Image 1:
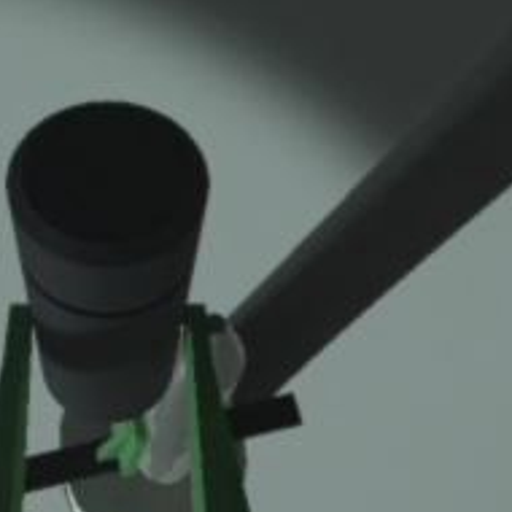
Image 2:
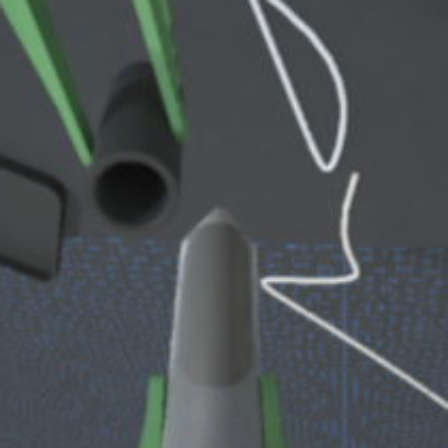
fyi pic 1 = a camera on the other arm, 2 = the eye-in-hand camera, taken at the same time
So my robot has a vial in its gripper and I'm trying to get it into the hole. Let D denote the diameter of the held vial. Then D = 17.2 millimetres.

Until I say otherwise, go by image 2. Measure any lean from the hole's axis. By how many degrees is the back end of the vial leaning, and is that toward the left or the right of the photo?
2°, toward the left.
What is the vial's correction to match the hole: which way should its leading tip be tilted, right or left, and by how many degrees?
Left, 2 degrees
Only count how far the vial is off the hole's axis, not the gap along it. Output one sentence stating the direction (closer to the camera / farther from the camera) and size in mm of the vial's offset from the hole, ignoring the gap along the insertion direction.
The vial is 1.6 mm farther from the camera.
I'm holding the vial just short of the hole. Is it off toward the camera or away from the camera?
It's off away from the camera.
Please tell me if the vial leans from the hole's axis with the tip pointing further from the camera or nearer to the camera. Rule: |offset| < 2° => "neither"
neither
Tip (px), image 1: [215, 323]
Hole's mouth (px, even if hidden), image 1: [107, 360]
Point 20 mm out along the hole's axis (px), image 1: [107, 399]
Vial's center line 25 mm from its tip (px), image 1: [196, 372]
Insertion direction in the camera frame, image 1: [0.00, -0.46, -0.89]
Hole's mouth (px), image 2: [132, 196]
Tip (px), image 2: [219, 215]
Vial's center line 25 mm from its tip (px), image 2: [217, 280]
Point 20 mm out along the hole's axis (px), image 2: [125, 243]
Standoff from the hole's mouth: 3.5 mm
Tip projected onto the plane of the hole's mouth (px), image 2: [219, 207]
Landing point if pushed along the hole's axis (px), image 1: [217, 315]
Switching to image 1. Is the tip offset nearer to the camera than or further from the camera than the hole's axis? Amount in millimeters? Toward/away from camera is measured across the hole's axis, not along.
12.1 mm further
